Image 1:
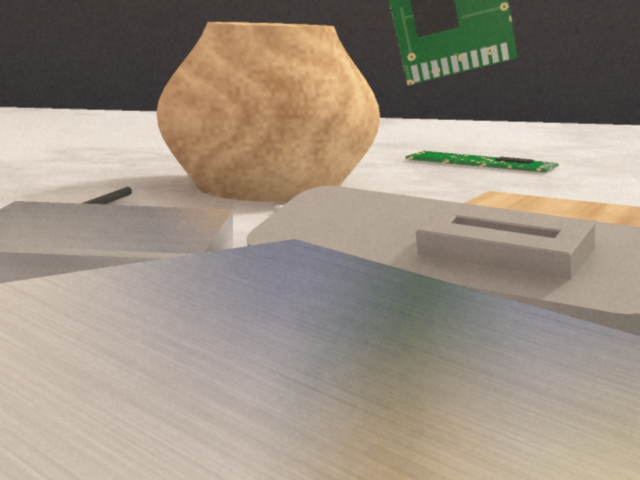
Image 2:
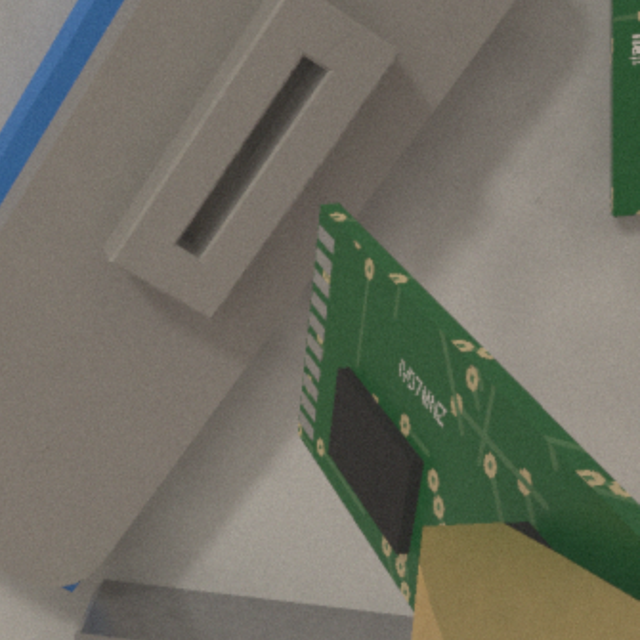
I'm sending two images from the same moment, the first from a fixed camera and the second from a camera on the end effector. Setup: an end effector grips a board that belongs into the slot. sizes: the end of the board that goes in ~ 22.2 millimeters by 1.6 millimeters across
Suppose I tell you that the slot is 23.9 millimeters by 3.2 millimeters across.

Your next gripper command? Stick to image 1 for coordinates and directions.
Swing the board's rear end 5° right and 7° away from the camera, pivoting on its tip. Roll it 34° clockwise, as seen from its rear end. Move the board 6 mm right. Then push it straight in.
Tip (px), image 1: x=461, y=70
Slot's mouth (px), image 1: x=503, y=226
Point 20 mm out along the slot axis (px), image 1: x=497, y=139
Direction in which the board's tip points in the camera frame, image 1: [0.24, 0.81, 0.54]
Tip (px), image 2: x=316, y=323
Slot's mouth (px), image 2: x=250, y=161
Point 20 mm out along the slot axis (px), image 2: x=291, y=208
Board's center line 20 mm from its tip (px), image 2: x=406, y=437
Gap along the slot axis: 35 mm
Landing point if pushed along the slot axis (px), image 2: x=239, y=216
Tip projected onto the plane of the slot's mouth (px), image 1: x=474, y=227
